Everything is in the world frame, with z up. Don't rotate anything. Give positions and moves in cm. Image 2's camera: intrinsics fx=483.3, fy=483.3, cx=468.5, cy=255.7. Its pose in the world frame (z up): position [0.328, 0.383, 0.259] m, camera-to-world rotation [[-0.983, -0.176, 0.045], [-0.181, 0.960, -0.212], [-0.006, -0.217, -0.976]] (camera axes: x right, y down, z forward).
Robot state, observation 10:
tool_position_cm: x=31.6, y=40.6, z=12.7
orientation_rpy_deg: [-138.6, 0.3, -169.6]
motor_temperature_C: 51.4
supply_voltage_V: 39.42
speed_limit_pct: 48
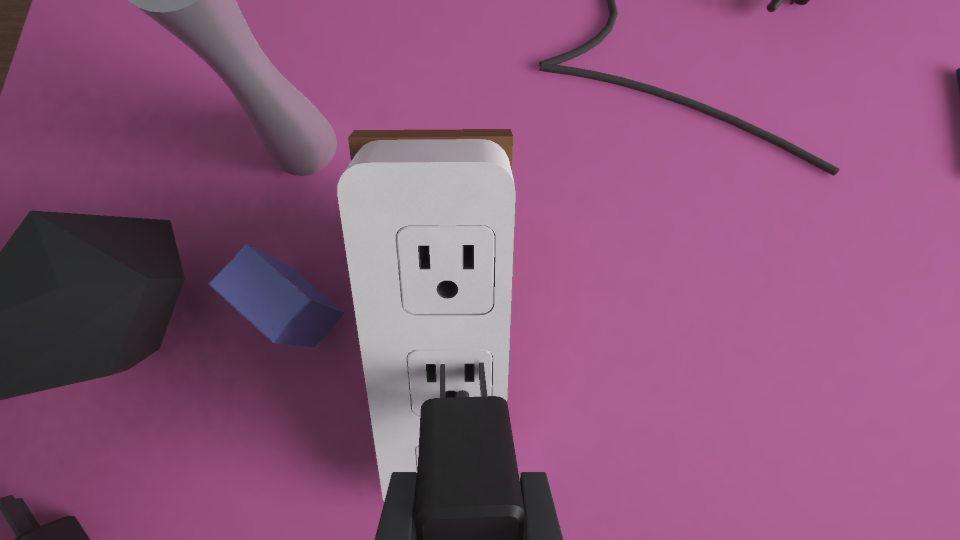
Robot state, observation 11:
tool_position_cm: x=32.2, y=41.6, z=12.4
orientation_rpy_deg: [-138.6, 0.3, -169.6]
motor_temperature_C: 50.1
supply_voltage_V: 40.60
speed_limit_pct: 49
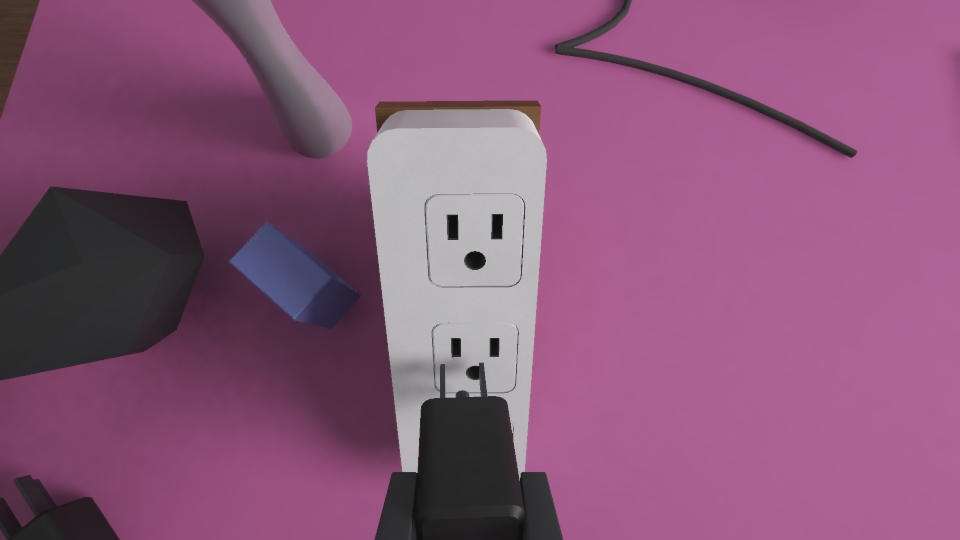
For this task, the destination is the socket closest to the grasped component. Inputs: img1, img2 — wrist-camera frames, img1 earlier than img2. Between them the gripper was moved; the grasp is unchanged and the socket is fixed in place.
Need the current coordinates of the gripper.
x=32.2, y=41.6, z=12.4
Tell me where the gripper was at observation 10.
x=31.6, y=40.6, z=12.7
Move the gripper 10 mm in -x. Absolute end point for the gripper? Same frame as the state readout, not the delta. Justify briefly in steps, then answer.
Now at x=32.2, y=41.6, z=12.4
Move by x=-1.0, y=0.0, z=0.0
x: 32.2 - 1.0 = 31.2
y: 41.6 + 0.0 = 41.6
z: 12.4 + 0.0 = 12.4
=> x=31.2, y=41.6, z=12.4
